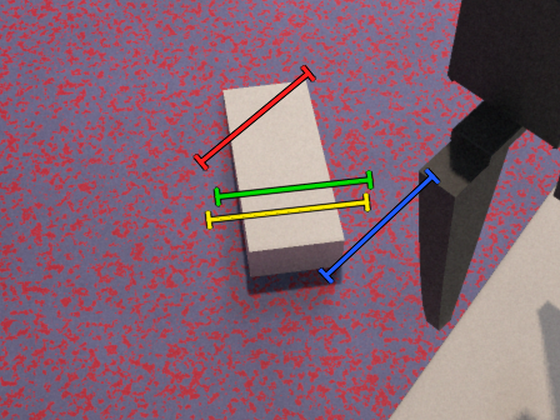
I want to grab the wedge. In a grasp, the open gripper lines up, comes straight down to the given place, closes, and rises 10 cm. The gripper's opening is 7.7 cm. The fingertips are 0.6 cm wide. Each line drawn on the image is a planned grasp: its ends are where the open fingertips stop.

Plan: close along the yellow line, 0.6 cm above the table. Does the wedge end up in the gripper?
Yes.
